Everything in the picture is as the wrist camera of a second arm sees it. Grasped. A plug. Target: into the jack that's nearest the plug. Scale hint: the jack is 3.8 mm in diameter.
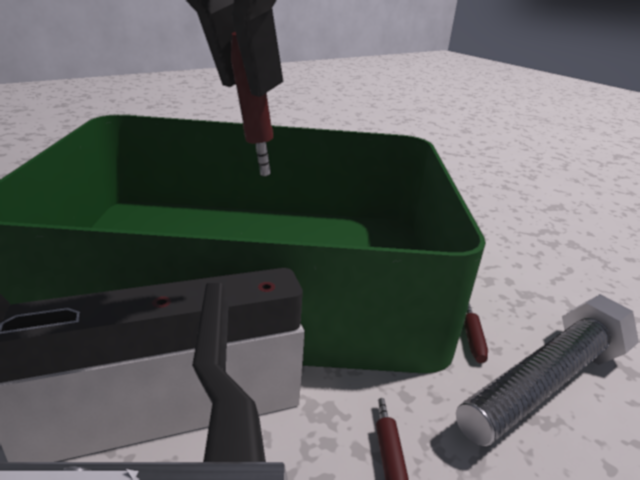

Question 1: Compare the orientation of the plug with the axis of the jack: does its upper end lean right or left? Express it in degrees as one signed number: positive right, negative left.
-9
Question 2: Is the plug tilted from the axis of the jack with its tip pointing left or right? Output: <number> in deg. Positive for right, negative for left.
+9
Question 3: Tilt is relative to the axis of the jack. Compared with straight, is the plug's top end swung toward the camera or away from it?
The top end is swung toward the camera.
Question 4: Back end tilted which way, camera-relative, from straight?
Toward the camera.
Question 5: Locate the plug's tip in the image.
(265, 174)
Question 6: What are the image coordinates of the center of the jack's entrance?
(266, 286)
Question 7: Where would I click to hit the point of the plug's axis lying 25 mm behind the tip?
(254, 106)
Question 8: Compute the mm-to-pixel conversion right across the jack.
2.5
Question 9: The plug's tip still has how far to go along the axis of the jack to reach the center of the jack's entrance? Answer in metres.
0.0495 m
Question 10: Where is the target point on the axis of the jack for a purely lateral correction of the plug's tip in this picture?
(268, 174)
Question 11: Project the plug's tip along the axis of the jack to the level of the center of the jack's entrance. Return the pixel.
(264, 286)
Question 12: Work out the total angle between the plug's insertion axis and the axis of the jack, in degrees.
10°
